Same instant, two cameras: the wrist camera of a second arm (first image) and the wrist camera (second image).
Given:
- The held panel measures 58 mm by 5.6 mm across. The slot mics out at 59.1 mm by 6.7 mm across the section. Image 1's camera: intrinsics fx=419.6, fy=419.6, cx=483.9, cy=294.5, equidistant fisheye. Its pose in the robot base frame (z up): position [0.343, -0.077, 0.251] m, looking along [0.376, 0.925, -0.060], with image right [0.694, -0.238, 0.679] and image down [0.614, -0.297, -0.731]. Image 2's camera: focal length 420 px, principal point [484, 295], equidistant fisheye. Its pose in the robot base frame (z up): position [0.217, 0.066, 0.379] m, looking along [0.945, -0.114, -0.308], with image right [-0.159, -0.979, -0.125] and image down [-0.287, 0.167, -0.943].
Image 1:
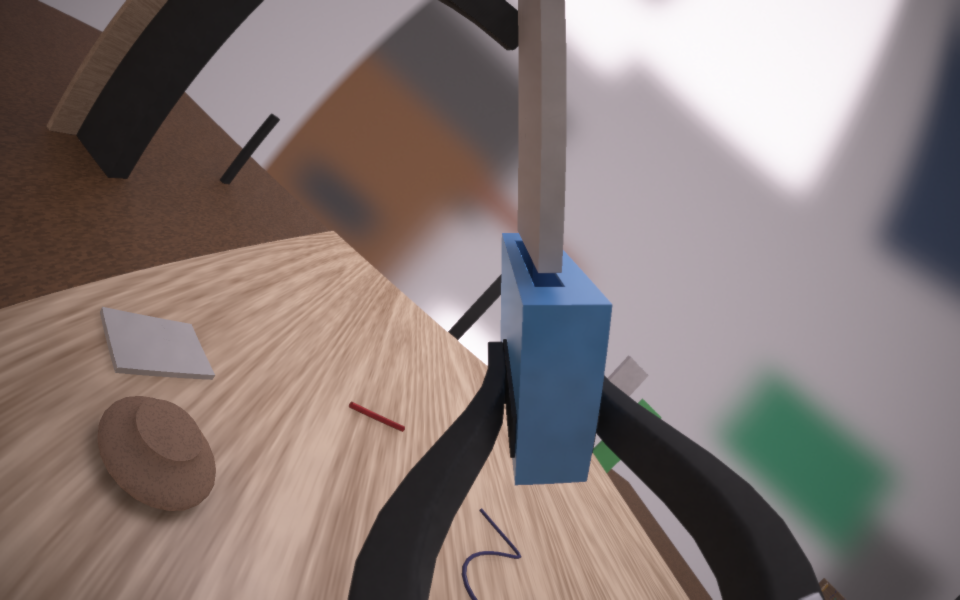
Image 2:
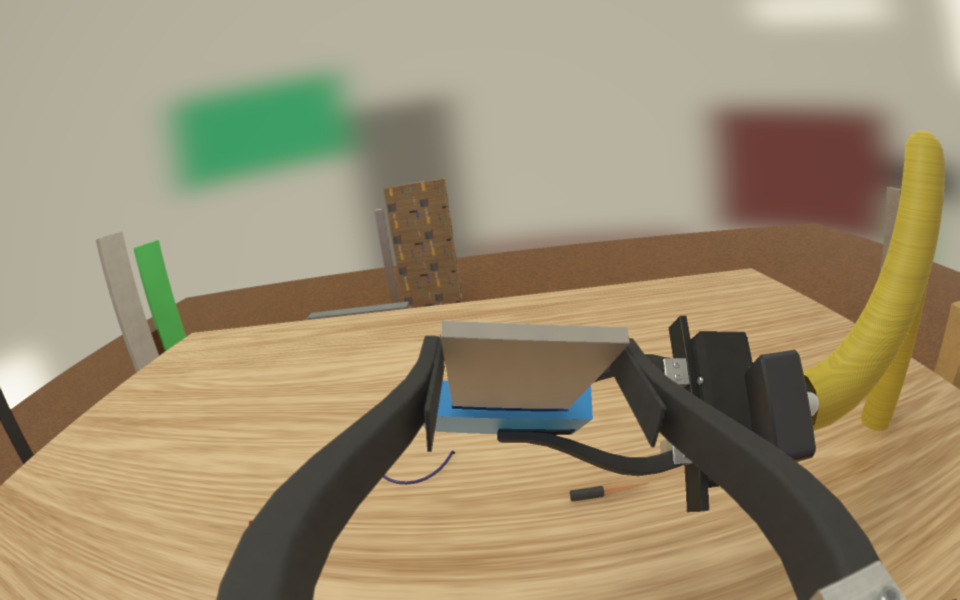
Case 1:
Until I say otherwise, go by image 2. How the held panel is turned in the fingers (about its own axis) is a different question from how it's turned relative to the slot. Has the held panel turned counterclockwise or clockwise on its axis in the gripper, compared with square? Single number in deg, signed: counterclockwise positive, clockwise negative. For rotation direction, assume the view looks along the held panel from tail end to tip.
-1.1
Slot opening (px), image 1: [534, 258]
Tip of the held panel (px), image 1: [534, 247]
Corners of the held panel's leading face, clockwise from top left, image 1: [517, 231], [532, 231], [561, 273], [538, 273]
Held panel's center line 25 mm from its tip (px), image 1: [536, 163]
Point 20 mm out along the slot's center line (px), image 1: [536, 191]
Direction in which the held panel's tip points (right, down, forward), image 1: [0.00, 0.95, 0.32]
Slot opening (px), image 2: [510, 404]
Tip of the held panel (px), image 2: [511, 402]
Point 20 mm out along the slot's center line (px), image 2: [514, 394]
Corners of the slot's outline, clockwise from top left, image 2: [452, 395], [567, 398], [568, 411], [451, 408]
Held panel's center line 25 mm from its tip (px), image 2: [516, 389]
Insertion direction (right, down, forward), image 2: [-0.02, 0.47, 0.88]
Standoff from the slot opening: 3.4 mm
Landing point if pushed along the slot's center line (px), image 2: [510, 404]
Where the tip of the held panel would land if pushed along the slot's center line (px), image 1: [534, 258]
